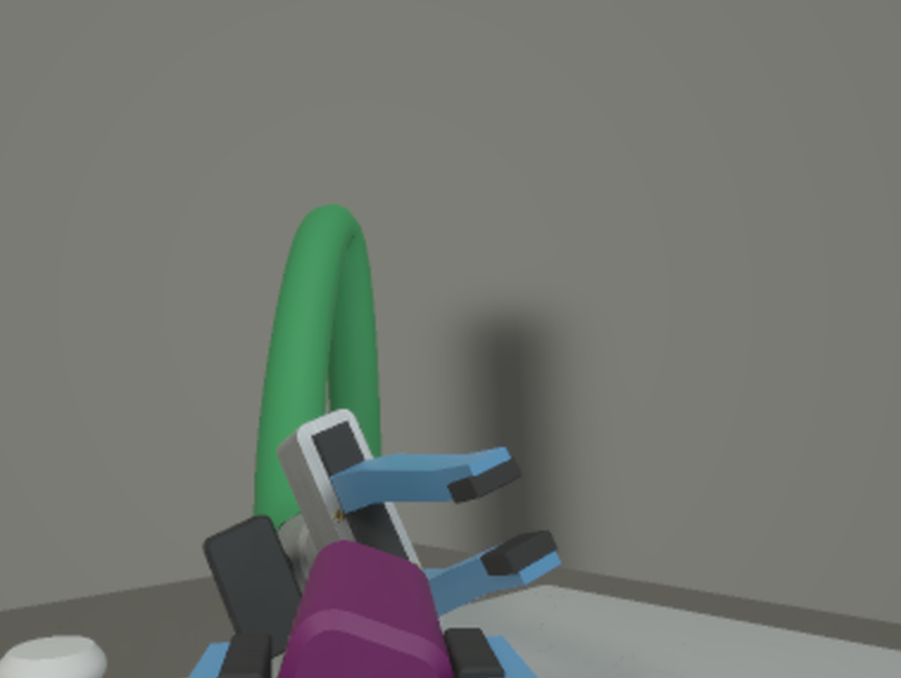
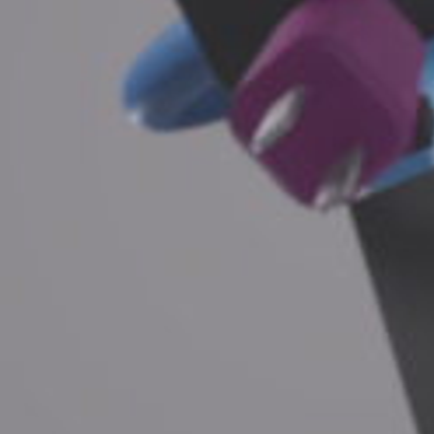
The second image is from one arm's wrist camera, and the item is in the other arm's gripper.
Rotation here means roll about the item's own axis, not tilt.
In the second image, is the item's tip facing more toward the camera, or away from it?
toward
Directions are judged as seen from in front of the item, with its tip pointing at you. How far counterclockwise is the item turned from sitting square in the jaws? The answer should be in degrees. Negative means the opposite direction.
19
